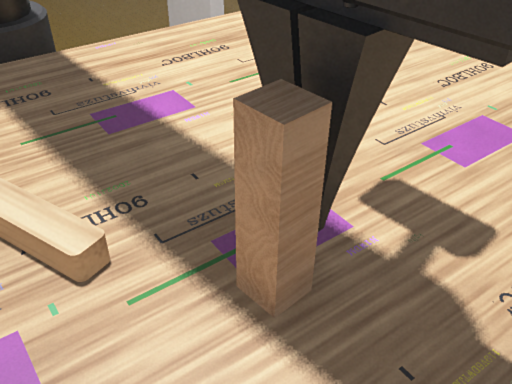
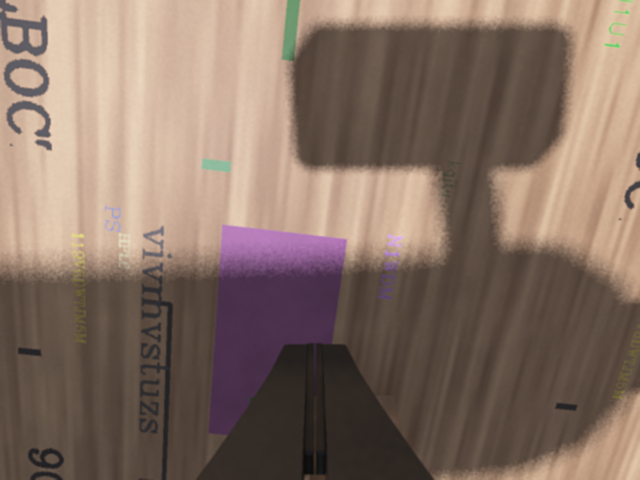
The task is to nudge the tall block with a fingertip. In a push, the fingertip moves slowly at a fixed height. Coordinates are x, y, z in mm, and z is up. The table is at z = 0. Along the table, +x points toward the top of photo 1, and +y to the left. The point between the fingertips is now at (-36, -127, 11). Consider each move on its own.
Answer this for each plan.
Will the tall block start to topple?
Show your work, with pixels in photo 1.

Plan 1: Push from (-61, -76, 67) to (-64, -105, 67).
Center of mass: (277, 207)
Path: (181, 152) to (262, 157)
The push is 67 mm up, and the edge of the base is 15 mm past the center of mass.
Tipping takes table friction over about 0.2, and most tables have more.
Answer: Yes.

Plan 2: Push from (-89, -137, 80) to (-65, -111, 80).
Center of mass: (277, 207)
Path: (368, 167) to (279, 128)
The push is 80 mm up, and the edge of the base is 12 mm past the center of mass.
Tipping takes table friction over about 0.1, and most tables have more.
Answer: Yes.
